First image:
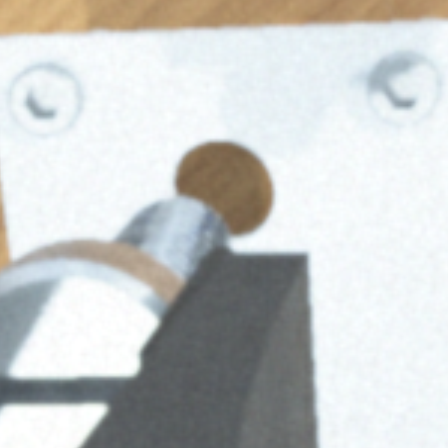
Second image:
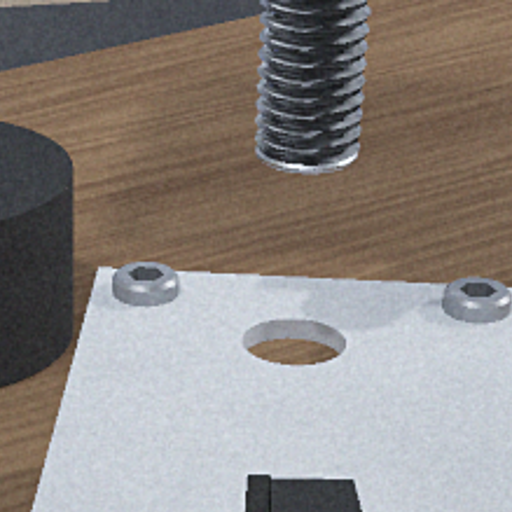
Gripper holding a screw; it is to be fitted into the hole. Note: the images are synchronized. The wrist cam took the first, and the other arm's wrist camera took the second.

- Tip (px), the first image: [179, 249]
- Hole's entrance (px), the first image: [222, 191]
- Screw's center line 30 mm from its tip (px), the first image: [90, 366]
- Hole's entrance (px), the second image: [293, 341]
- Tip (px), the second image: [306, 155]
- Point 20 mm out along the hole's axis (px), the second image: [305, 147]
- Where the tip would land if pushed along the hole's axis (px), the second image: [295, 341]
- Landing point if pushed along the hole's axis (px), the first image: [223, 191]
